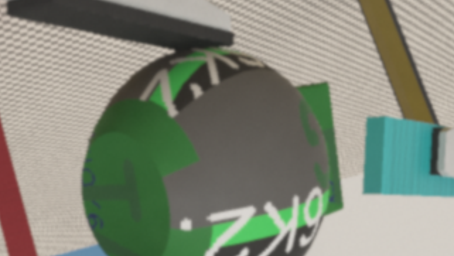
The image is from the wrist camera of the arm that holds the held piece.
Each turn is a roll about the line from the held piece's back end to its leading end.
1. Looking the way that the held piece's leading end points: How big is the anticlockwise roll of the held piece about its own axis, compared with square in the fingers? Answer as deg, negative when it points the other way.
3

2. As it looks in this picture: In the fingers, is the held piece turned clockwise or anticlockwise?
Anticlockwise
